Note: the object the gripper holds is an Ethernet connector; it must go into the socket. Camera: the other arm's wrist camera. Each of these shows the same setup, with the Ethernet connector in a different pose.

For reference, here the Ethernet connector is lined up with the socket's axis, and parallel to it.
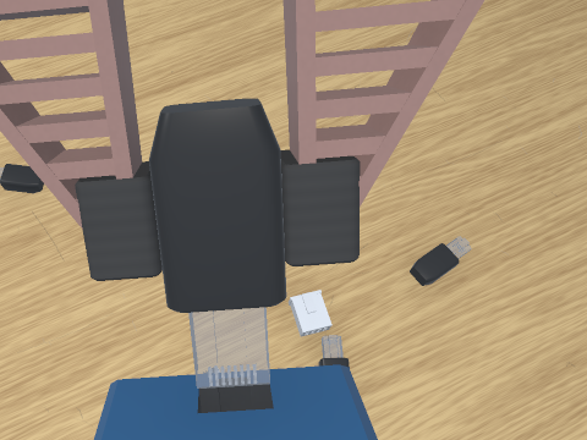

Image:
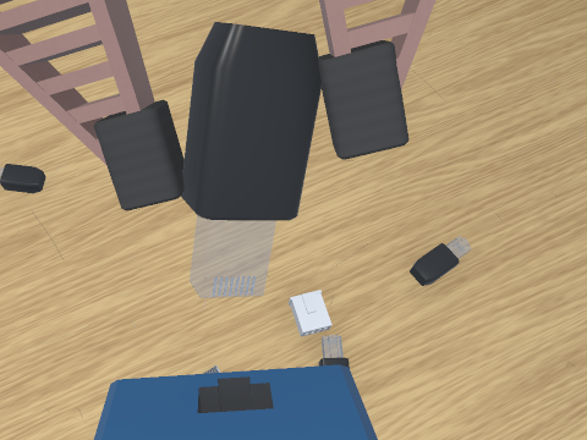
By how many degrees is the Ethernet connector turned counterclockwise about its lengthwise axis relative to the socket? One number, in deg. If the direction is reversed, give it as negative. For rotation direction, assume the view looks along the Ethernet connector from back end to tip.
+19

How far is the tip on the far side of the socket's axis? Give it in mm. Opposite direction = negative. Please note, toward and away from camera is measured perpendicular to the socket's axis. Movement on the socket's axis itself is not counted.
+12

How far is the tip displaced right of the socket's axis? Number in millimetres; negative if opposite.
0

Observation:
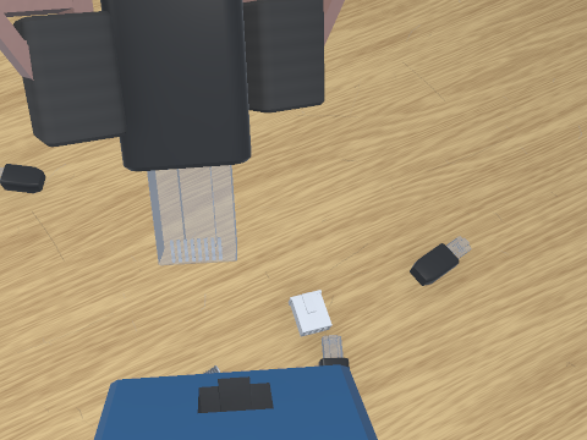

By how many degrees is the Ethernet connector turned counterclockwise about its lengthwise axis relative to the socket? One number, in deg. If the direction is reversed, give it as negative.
-3

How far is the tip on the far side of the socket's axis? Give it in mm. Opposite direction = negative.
+2

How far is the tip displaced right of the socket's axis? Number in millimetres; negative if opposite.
-4

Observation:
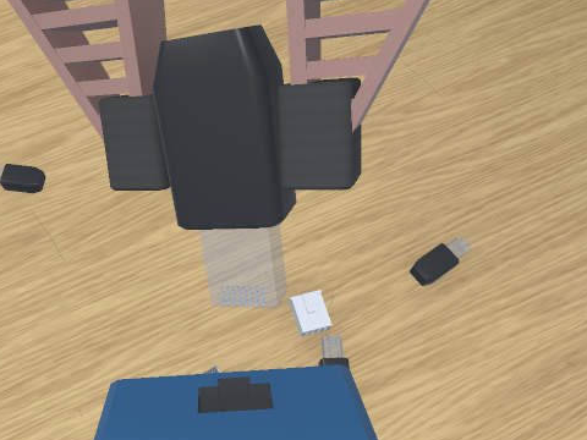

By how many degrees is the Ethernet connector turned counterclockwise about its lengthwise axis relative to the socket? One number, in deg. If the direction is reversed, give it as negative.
-20

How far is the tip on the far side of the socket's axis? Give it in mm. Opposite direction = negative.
+9

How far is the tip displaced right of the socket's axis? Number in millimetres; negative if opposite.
+4

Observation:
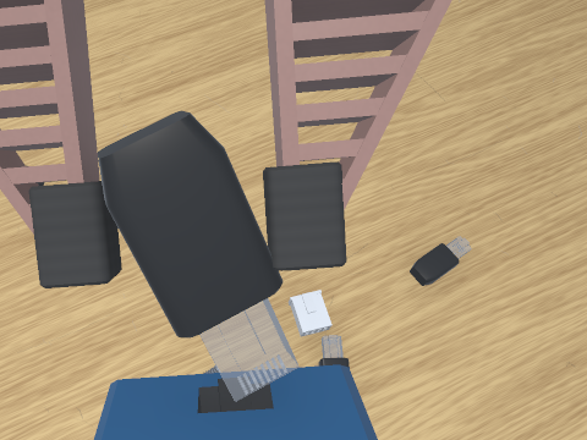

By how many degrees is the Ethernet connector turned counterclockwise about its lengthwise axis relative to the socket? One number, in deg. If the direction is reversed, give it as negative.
+14

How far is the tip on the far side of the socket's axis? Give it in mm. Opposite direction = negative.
0

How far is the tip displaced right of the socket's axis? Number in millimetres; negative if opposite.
+5

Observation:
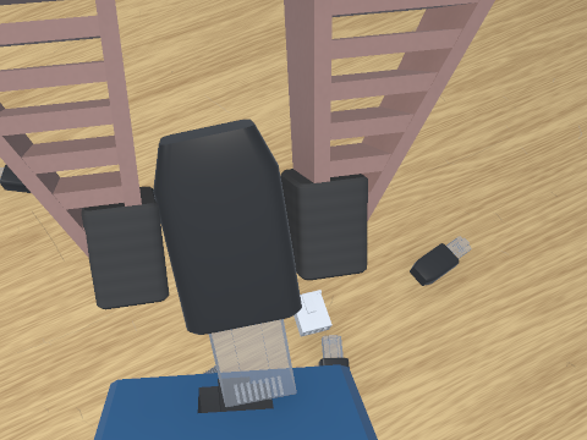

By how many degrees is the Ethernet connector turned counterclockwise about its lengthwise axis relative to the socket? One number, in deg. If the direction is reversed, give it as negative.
+3

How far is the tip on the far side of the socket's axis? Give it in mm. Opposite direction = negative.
0

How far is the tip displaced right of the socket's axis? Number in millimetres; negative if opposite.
+4

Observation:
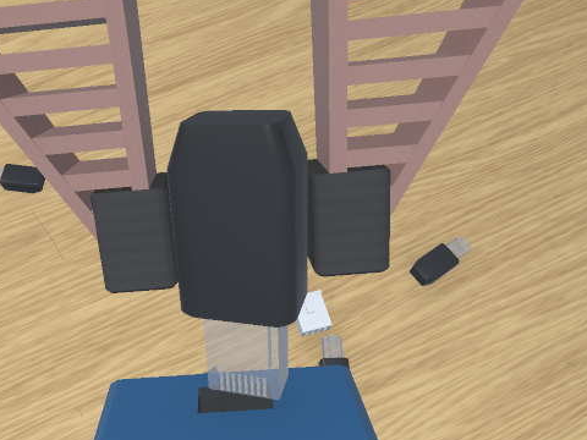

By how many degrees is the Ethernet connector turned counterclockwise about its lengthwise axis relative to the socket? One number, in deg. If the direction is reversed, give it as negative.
-19

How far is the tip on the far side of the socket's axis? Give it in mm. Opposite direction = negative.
0

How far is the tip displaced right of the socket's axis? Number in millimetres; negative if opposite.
+3
